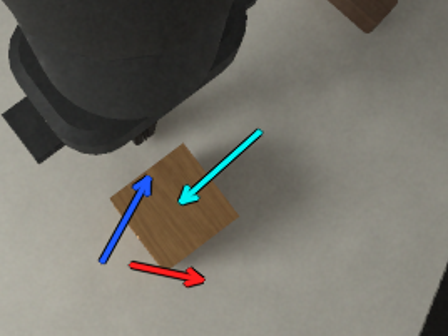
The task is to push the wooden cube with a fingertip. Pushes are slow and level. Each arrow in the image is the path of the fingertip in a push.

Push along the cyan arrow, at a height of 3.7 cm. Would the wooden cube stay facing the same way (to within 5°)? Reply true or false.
true
